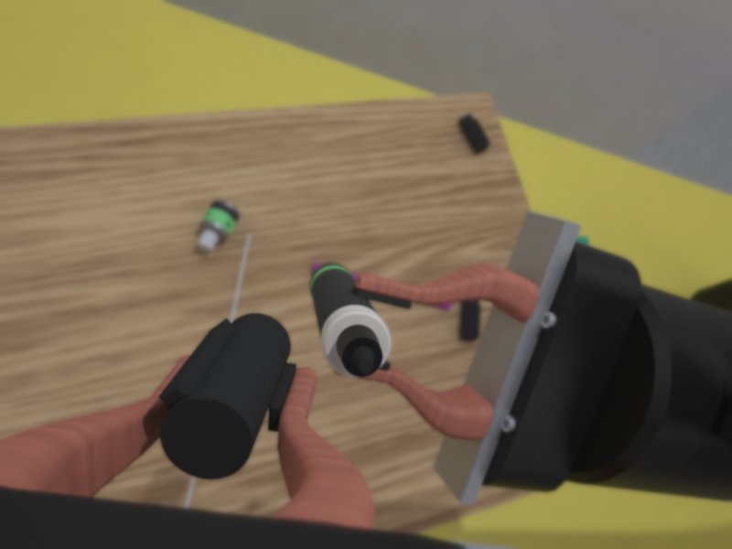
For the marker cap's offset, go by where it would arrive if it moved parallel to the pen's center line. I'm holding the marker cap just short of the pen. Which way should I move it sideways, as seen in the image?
Right.

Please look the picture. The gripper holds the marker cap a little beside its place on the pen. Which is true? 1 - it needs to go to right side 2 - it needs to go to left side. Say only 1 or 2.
1

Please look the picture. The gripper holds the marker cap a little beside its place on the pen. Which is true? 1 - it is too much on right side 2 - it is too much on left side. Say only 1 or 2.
2

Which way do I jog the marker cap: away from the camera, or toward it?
away

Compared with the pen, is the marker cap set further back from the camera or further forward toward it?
Further forward

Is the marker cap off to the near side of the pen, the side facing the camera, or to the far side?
near

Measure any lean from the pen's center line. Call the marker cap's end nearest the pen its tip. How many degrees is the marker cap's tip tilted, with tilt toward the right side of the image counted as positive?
11°

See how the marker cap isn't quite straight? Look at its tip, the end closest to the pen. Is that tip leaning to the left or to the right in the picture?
Right

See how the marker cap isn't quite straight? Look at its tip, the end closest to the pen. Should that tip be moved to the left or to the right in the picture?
Left

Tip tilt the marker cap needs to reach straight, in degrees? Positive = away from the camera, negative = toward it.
+6°

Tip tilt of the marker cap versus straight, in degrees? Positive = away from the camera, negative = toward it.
-6°
